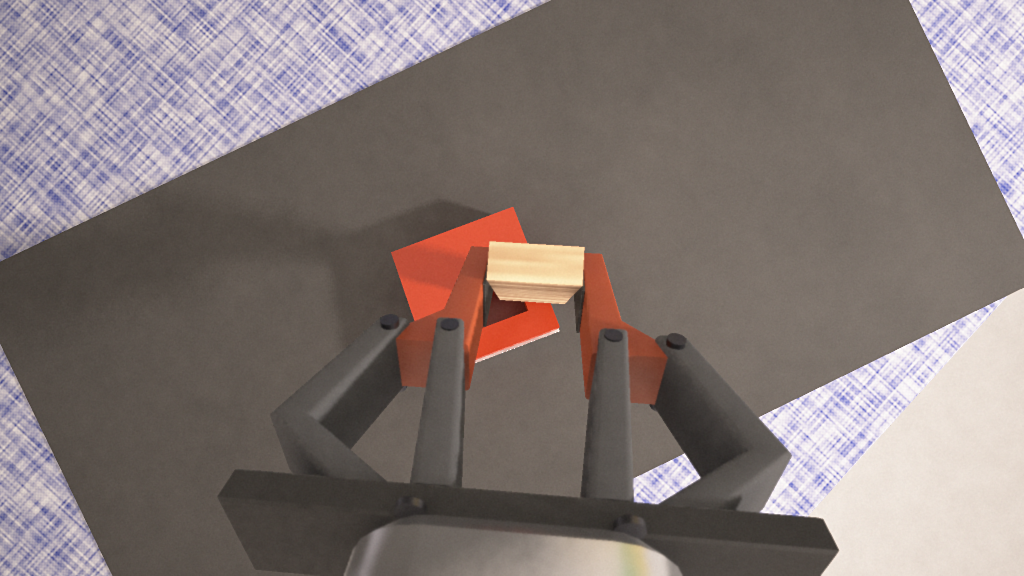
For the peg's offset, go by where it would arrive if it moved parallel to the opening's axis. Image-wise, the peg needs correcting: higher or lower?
Lower

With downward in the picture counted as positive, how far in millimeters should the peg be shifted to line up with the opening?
+7.0 mm

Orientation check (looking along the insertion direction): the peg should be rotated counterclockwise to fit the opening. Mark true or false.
True

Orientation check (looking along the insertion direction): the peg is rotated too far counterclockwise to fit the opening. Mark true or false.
False

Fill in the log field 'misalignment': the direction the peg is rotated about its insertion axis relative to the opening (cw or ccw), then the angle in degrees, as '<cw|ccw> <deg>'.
cw 24

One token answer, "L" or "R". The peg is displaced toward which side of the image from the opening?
R

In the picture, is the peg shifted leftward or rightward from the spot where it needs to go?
It's shifted rightward.
